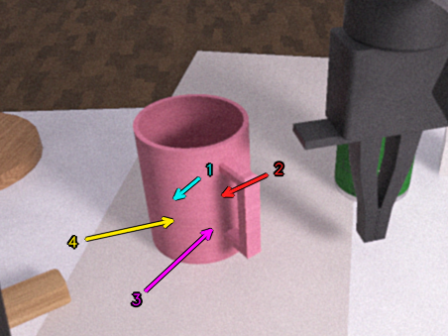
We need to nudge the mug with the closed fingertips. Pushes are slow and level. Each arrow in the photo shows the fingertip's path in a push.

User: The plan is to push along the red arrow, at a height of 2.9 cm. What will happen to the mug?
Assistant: It slides along with almost no turn.
